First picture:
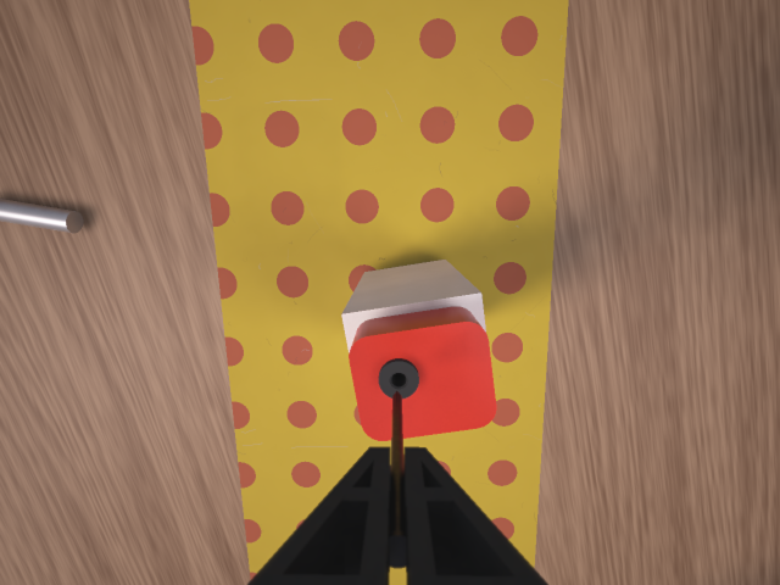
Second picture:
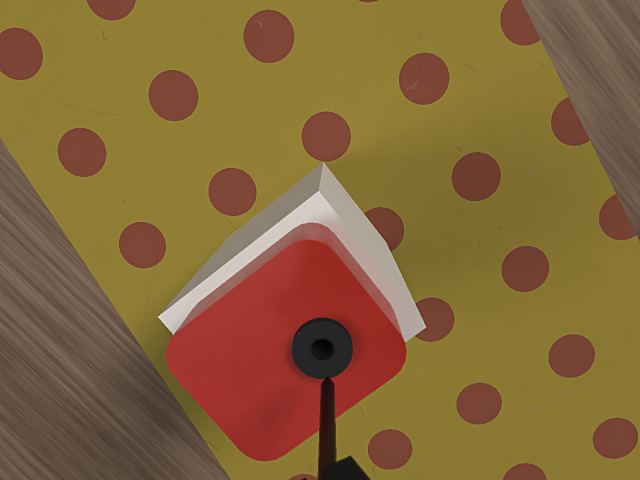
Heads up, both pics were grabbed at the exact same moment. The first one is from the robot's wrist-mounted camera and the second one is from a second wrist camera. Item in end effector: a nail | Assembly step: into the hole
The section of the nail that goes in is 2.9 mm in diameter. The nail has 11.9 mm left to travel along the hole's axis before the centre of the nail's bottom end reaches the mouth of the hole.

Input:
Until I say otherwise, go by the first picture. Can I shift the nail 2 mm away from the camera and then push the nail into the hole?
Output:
Yes. It's already straight, so go ahead.
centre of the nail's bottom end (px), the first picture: (397, 391)
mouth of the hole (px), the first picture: (398, 380)
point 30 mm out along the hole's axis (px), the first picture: (399, 426)
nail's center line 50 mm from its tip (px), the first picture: (397, 507)
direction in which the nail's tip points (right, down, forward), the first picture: [0.02, -0.20, 0.98]
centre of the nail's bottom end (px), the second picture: (327, 377)
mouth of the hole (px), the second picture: (322, 350)
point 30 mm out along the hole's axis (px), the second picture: (320, 413)
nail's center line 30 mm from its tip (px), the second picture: (327, 456)
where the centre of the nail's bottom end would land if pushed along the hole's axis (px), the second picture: (328, 355)
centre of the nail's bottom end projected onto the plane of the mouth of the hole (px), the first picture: (397, 376)

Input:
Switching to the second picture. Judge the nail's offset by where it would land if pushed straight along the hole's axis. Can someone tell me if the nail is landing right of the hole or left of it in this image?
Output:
It's landing right of it.

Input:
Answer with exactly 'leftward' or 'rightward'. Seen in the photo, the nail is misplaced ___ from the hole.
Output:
rightward
